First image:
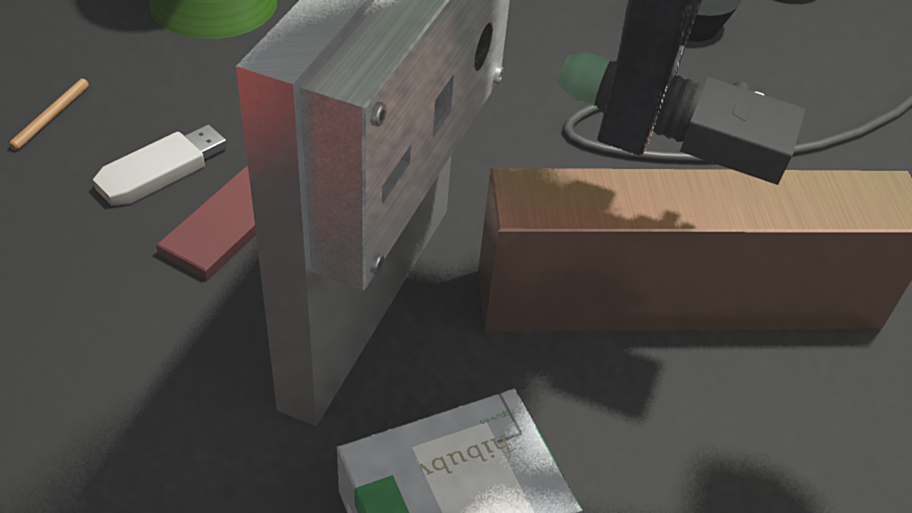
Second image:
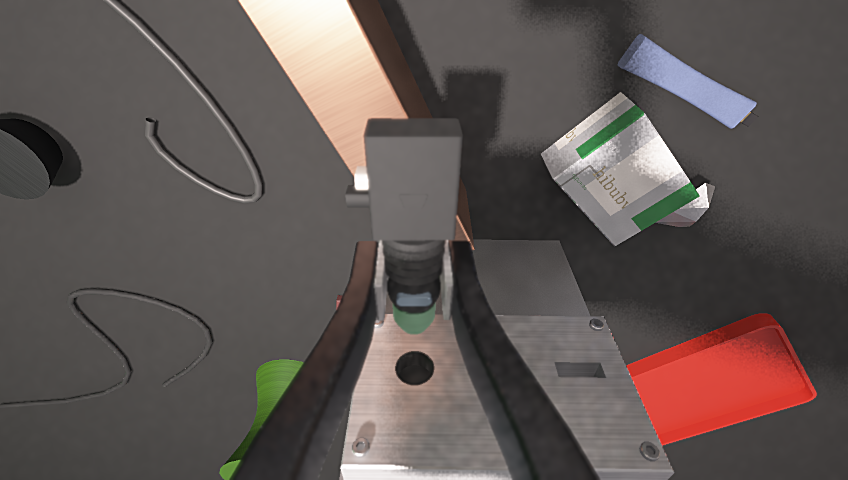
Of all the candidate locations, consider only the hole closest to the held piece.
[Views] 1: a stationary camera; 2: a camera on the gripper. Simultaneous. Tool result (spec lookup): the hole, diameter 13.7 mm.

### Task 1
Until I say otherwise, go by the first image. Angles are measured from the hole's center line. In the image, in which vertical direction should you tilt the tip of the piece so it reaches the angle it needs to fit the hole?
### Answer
Down
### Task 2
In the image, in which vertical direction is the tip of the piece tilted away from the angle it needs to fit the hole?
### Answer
Up
